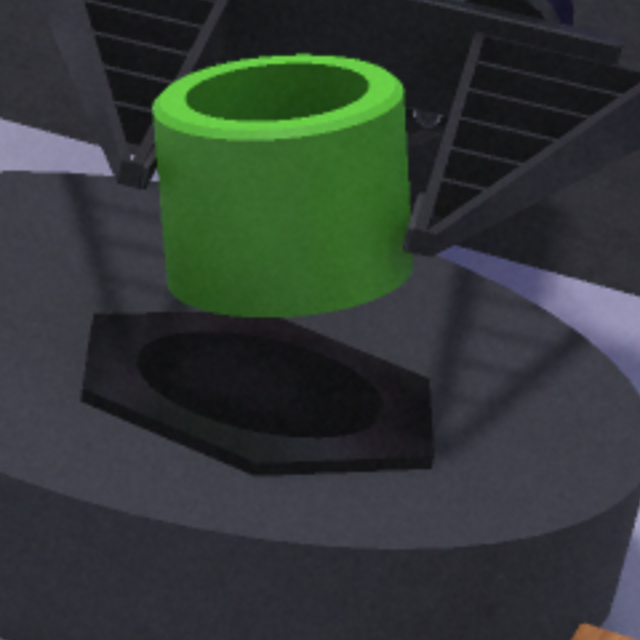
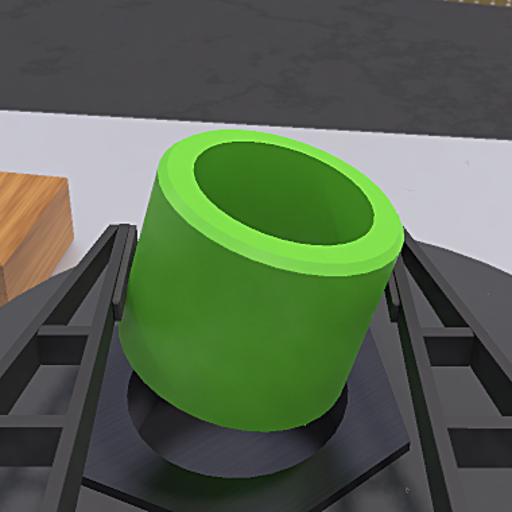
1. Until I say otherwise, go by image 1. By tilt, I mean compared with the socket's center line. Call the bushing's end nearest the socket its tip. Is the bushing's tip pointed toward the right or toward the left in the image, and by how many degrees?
Toward the right, 16°
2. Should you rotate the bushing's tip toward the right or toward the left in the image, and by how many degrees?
Toward the left, 16°
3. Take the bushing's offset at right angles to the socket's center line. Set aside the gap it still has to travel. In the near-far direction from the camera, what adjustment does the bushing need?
Move it nearer the camera.
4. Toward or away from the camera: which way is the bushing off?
Away from the camera
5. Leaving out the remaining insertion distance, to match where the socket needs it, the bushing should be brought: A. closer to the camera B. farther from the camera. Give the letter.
A
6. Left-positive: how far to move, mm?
0.7 mm
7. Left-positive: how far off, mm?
-0.7 mm
